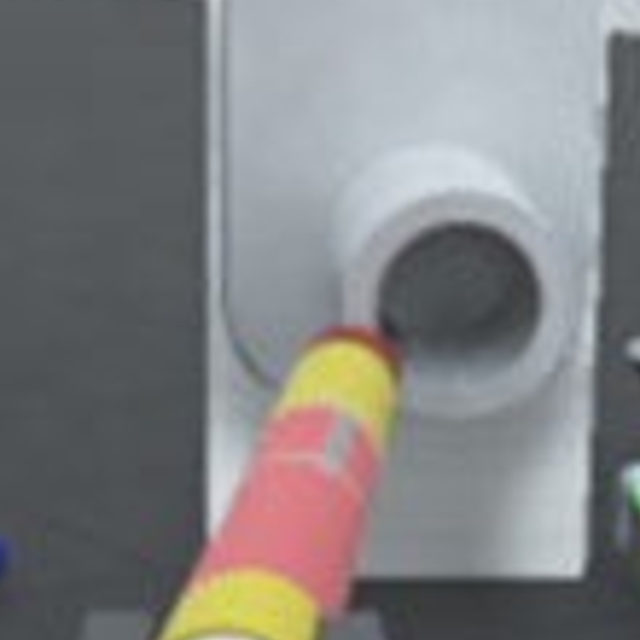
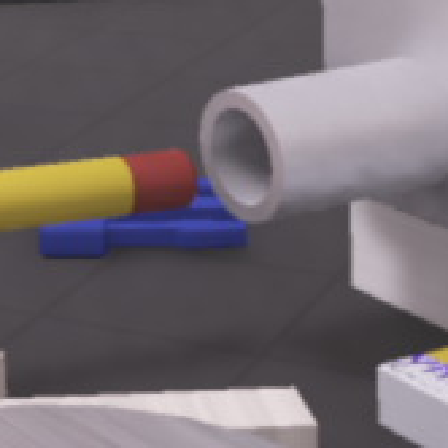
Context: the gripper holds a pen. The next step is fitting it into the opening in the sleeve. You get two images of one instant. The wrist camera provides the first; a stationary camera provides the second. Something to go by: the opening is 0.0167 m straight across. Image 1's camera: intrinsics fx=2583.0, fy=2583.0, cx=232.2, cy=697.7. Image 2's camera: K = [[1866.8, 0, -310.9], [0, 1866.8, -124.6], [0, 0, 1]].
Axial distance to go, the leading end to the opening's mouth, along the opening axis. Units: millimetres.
3.5 mm
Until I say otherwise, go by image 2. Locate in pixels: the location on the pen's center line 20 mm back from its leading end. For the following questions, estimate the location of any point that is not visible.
(81, 191)
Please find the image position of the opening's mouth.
(240, 156)
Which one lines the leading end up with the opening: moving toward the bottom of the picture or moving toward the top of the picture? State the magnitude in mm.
1.8 mm up
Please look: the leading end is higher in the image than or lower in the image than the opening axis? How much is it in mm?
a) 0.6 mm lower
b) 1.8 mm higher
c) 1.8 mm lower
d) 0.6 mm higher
c
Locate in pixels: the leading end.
(185, 177)
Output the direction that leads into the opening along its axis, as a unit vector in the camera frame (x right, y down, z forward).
[0.93, -0.12, 0.34]
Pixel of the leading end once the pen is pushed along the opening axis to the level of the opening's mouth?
(202, 174)
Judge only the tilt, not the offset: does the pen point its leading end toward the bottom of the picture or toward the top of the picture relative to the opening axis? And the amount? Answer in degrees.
3.9 degrees down
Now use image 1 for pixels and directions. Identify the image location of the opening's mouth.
(459, 305)
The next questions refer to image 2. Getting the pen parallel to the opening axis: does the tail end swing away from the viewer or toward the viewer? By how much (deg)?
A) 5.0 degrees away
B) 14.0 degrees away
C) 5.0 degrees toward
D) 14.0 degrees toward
C
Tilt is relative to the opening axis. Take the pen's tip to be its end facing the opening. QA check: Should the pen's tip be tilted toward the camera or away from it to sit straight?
The tip should be tilted 5.0° away from the camera.
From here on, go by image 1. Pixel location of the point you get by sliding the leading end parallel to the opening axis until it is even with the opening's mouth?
(347, 367)
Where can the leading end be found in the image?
(349, 374)
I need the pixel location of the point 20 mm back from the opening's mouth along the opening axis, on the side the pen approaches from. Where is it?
(477, 344)
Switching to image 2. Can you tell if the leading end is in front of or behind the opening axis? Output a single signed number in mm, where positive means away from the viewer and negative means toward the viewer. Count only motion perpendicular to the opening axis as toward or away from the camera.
12.3
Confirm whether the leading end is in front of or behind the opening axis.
behind
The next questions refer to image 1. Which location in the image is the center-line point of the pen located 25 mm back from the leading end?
(332, 421)
